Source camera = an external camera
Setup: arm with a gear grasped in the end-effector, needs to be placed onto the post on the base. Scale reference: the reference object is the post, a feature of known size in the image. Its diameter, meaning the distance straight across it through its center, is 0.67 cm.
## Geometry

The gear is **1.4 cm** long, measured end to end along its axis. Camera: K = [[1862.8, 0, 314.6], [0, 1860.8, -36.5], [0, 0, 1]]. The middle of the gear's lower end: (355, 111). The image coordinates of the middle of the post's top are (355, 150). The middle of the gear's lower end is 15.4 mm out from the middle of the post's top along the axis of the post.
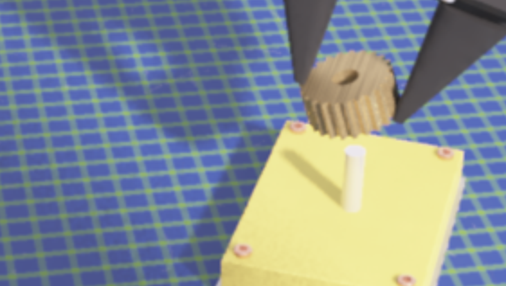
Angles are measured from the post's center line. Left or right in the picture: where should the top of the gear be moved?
Right
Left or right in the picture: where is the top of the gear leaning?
Left
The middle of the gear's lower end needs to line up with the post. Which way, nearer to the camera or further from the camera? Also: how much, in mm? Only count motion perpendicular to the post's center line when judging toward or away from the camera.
further, 0.1 mm
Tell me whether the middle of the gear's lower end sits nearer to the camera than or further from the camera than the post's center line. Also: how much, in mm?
nearer, 0.1 mm
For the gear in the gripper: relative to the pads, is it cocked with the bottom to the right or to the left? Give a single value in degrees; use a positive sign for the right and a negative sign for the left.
+29.3
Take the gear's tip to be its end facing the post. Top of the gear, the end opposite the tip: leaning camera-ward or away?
Camera-ward
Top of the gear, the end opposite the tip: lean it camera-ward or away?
Away
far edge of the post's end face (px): (355, 145)
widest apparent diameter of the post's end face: 20 px
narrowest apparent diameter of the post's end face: 11 px
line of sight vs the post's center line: 56.7°
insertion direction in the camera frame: [-0.06, 0.88, 0.46]
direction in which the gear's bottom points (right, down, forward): [0.23, 0.85, 0.48]
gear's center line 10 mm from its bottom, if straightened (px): (357, 85)
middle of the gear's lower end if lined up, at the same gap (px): (358, 111)
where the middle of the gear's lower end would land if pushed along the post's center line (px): (351, 150)
